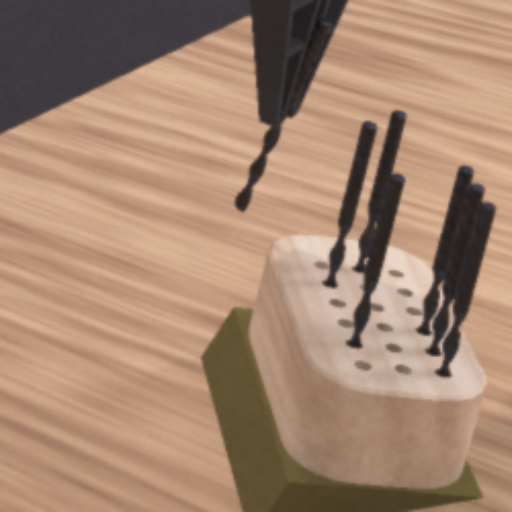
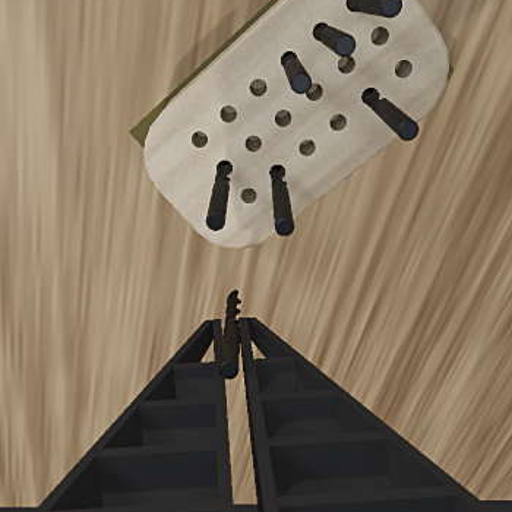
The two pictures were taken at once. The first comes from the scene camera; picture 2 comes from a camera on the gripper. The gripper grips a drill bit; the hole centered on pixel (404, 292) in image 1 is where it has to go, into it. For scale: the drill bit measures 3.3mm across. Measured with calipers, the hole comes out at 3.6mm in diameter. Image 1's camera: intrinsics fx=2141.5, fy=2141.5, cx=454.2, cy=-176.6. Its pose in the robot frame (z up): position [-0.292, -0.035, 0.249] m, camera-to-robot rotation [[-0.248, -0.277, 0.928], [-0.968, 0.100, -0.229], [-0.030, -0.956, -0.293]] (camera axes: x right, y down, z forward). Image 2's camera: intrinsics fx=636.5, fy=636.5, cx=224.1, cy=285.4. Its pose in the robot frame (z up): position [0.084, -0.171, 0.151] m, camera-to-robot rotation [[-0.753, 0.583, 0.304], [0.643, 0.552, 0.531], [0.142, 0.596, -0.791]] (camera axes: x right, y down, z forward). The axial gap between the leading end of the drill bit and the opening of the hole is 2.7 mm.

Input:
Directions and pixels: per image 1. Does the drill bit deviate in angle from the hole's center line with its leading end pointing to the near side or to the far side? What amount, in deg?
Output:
Far side, 5°
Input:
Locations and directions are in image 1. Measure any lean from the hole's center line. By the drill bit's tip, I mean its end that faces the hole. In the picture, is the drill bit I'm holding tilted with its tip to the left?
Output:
Yes
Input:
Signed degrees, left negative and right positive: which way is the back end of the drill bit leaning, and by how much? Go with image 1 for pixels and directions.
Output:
+10°
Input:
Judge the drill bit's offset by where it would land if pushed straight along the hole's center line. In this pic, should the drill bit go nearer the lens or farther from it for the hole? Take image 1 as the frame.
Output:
Nearer
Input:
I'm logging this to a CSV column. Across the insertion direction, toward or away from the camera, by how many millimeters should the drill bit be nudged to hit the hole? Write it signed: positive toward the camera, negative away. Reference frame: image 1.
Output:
15.3
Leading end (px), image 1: (239, 207)
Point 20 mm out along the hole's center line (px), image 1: (427, 206)
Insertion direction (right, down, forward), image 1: [-0.24, 0.95, 0.22]
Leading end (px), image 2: (234, 296)
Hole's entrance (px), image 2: (228, 114)
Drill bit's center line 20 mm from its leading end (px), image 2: (232, 320)
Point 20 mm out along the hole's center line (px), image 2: (224, 132)
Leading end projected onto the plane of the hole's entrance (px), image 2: (234, 291)
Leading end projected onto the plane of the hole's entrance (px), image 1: (236, 219)
